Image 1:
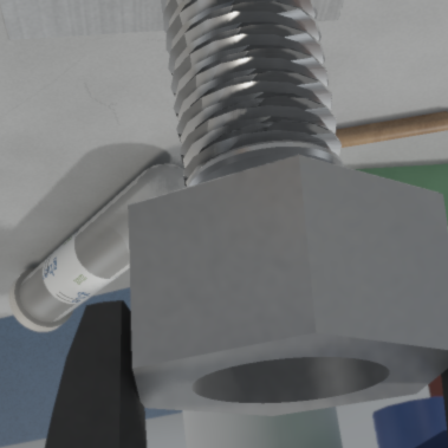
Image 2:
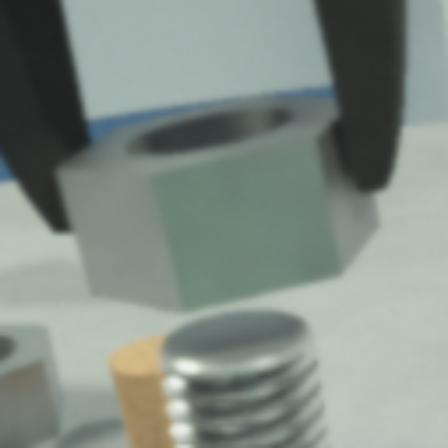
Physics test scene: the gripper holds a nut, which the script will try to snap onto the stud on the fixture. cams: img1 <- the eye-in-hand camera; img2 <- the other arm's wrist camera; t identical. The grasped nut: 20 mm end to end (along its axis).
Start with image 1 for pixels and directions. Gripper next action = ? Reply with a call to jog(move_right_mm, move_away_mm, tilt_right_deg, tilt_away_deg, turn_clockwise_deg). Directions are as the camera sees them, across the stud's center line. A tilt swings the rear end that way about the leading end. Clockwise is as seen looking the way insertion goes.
jog(-0.6, 6.6, 4, 1, 0)
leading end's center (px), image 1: (277, 233)
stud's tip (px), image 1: (266, 190)
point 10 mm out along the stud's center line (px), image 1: (276, 254)
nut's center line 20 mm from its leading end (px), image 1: (289, 379)
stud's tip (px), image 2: (235, 336)
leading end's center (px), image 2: (237, 260)
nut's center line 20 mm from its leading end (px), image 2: (208, 133)
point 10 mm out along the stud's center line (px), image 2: (225, 273)
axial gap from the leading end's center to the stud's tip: 9.7 mm
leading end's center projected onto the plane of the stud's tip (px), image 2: (246, 319)
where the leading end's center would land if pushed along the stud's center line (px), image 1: (267, 169)
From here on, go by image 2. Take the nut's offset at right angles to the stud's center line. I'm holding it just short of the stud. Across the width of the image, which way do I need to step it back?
To the left.
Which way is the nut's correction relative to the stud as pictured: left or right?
Left
